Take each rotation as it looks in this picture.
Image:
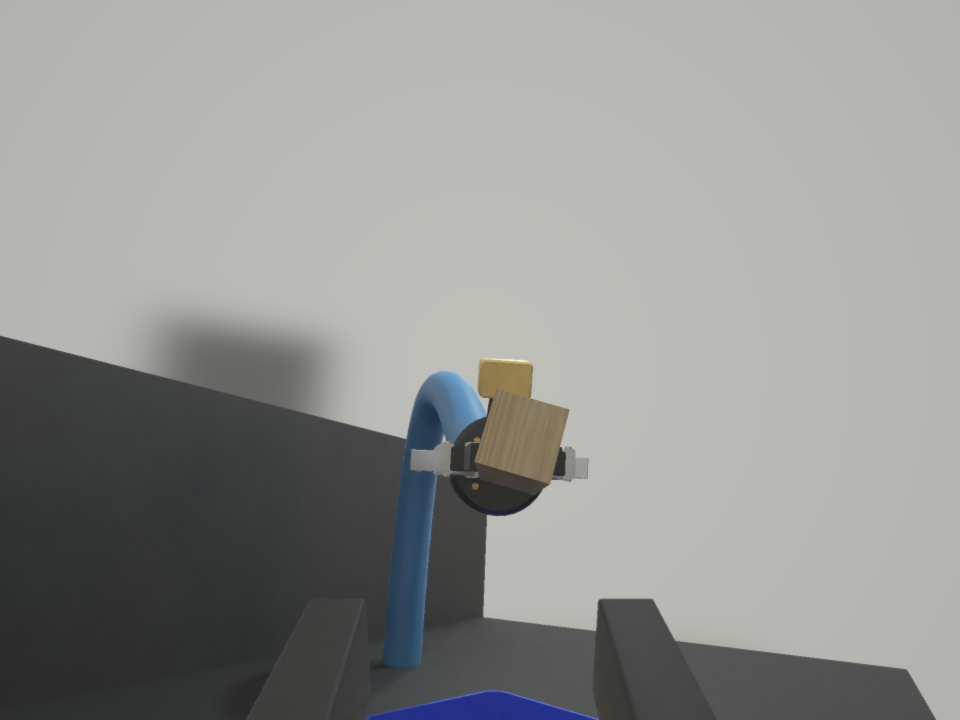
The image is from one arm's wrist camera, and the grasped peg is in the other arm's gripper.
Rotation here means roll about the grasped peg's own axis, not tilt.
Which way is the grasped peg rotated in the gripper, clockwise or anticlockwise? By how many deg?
14° clockwise
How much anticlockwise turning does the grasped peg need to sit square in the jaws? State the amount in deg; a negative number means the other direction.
14
